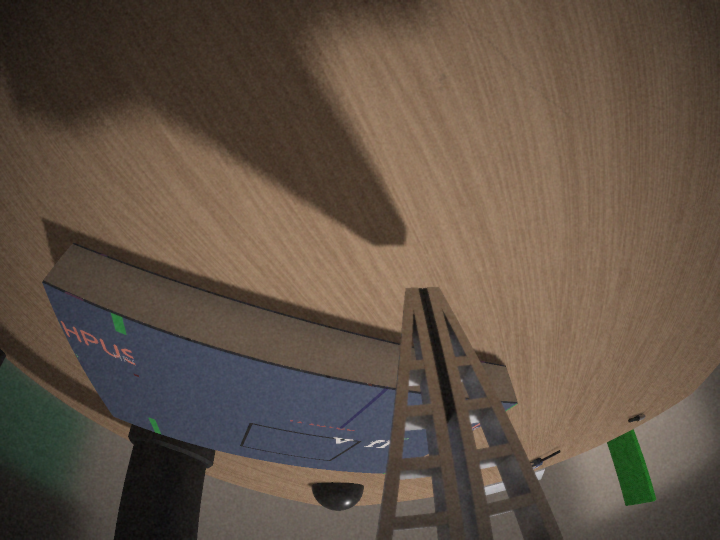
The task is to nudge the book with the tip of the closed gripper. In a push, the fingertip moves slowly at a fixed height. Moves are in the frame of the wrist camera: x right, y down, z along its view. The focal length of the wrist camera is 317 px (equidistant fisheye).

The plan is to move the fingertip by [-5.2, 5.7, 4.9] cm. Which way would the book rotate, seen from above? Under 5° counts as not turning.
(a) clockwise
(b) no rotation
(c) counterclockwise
b

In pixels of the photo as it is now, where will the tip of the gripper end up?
[288, 404]

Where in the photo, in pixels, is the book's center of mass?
[271, 412]

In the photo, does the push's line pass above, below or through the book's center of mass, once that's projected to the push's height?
Through it
